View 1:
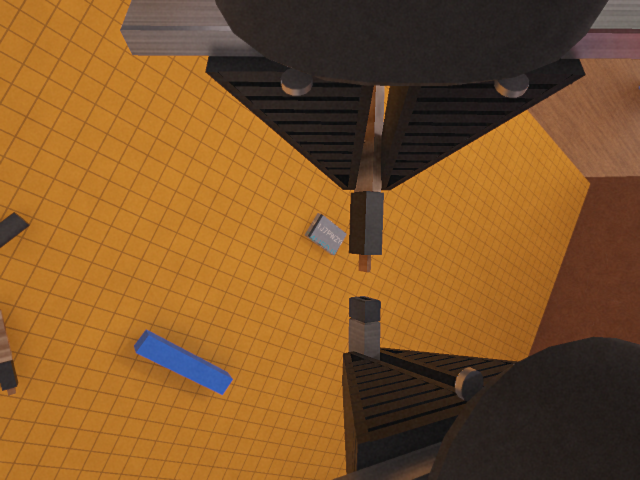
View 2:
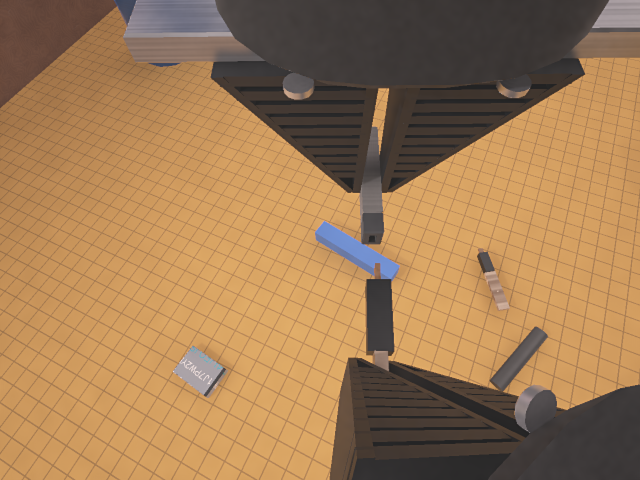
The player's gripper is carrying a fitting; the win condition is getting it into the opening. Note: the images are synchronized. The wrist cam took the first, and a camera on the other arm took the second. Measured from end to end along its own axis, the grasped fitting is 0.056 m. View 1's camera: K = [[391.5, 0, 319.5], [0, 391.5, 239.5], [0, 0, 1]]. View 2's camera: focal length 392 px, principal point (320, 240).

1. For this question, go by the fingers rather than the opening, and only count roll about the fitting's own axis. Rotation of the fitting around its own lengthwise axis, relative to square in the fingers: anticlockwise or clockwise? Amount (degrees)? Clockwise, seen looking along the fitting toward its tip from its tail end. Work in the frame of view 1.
32° anticlockwise
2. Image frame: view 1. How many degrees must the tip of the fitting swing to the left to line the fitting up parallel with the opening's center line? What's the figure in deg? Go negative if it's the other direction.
-1
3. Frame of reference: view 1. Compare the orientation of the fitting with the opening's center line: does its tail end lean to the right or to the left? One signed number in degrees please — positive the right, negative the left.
1
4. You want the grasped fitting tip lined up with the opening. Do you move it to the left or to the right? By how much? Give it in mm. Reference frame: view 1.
0.2 mm right
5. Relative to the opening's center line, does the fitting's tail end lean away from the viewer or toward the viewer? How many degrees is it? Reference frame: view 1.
1° away
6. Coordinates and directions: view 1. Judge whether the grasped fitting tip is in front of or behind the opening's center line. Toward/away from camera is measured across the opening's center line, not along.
in front
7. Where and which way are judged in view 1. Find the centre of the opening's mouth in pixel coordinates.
(364, 298)
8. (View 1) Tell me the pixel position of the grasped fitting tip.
(364, 271)
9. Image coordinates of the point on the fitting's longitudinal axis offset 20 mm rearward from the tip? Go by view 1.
(366, 202)
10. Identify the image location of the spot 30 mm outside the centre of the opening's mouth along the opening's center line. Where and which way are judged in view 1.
(366, 195)
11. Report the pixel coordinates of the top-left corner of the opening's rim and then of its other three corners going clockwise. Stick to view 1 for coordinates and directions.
(357, 297), (362, 297), (371, 299), (366, 300)
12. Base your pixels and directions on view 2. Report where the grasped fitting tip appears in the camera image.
(377, 265)
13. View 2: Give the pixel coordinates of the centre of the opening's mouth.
(372, 239)
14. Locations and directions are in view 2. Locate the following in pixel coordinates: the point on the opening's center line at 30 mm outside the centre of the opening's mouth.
(378, 350)
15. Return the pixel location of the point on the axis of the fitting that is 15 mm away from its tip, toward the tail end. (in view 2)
(378, 321)
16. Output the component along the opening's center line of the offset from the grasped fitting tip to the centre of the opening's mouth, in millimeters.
8.0
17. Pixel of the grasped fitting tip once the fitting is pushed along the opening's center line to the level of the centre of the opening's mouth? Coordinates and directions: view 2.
(375, 238)
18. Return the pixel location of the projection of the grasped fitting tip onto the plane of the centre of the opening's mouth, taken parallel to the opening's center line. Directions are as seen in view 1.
(364, 299)
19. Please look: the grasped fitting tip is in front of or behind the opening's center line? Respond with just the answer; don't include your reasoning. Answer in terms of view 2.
in front
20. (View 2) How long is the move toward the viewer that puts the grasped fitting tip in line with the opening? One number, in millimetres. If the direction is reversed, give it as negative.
-0.7
